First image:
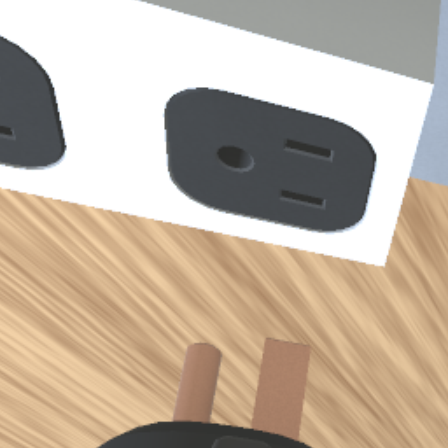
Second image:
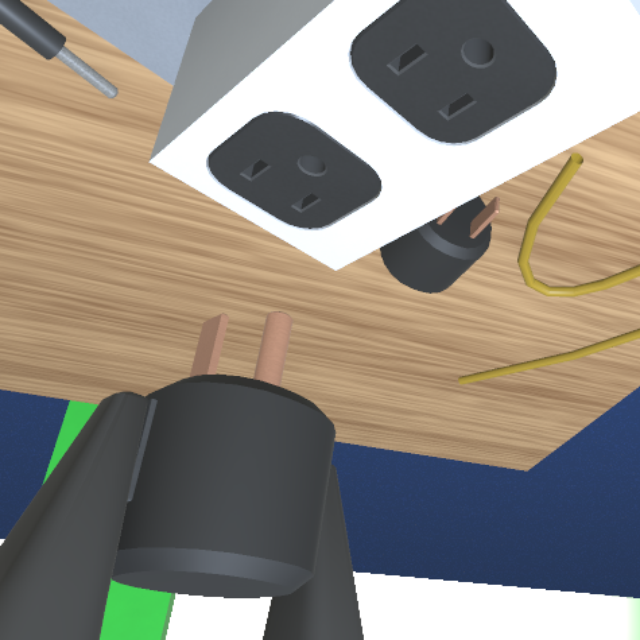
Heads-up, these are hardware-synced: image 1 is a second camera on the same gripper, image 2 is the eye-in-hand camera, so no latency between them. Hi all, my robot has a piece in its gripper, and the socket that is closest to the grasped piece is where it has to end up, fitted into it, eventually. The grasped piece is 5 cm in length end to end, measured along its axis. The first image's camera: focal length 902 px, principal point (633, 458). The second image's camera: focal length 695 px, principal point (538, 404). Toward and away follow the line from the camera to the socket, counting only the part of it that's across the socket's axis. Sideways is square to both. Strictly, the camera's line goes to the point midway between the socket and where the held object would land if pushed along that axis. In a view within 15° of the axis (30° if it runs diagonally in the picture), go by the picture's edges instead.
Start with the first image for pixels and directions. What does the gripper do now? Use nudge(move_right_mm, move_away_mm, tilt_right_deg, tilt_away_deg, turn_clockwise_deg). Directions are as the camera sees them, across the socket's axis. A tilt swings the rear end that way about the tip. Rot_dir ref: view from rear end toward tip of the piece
nudge(-1.1, 0.1, 0, 0, -2)

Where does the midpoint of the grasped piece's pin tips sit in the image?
(247, 356)

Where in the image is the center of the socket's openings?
(272, 168)

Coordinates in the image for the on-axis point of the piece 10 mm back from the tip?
(237, 416)

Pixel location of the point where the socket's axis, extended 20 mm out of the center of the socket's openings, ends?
(255, 267)

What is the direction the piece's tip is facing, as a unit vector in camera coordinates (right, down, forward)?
[-0.03, -0.91, 0.41]

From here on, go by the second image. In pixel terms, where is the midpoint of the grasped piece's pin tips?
(261, 324)

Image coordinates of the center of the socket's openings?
(295, 177)

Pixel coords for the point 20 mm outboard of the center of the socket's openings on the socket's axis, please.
(279, 254)

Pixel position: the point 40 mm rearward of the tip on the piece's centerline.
(218, 527)

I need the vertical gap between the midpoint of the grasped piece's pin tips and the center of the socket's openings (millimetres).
36 mm

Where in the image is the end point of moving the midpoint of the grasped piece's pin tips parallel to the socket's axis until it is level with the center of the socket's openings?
(292, 179)

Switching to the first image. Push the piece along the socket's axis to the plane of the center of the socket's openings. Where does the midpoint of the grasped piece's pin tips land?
(279, 169)

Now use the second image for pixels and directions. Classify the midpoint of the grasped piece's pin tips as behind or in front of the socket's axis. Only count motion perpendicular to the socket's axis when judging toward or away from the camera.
Behind

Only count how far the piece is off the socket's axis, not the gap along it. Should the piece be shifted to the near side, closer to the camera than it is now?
Yes
